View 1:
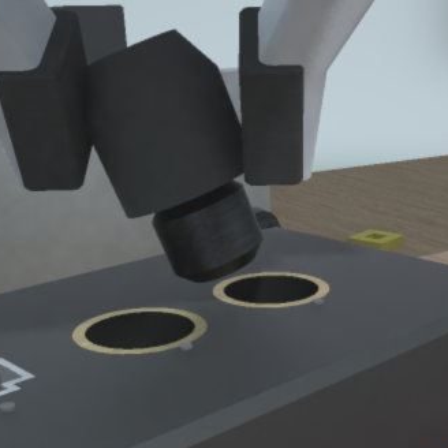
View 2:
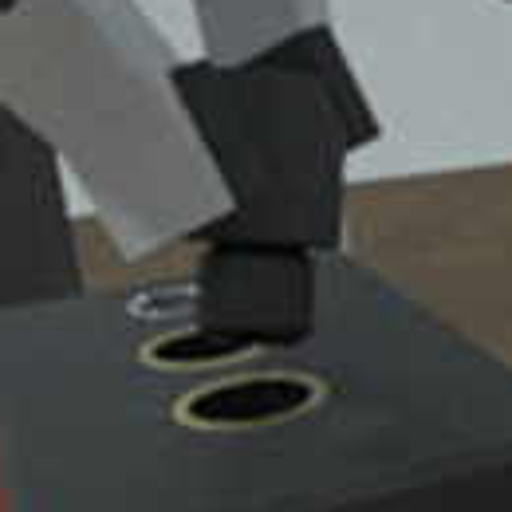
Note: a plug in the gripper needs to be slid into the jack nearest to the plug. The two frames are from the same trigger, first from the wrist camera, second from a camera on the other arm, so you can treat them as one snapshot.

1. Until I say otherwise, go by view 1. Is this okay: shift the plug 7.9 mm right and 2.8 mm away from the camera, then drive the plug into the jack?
No. Swing the plug's rear end 20° right, pivoting on its bottom. Then make that move, and guide it straight in.
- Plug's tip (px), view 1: [224, 267]
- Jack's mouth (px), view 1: [271, 289]
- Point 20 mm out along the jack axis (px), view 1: [267, 171]
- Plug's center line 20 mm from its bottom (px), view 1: [175, 153]
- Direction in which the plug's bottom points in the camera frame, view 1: [0.36, 0.84, 0.40]
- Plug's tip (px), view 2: [253, 345]
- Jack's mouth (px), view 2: [250, 400]
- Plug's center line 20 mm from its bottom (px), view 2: [260, 198]
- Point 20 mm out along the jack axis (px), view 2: [227, 253]
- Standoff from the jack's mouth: 4.9 mm
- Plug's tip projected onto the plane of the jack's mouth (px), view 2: [259, 378]
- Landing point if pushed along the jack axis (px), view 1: [226, 295]
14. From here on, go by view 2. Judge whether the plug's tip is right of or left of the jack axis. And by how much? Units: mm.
1.6 mm right
